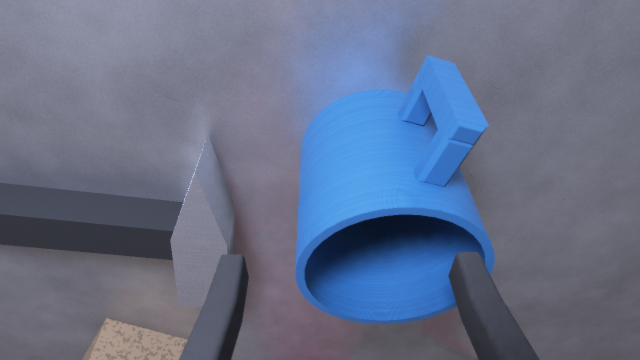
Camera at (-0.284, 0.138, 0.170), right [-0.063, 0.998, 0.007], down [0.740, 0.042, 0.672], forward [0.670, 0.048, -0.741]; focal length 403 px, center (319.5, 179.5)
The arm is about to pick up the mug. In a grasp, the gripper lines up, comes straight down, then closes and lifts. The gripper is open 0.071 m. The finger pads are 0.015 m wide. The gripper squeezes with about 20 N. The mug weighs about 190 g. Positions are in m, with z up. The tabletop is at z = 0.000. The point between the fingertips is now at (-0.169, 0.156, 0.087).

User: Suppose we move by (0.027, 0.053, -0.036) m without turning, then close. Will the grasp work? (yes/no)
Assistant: yes
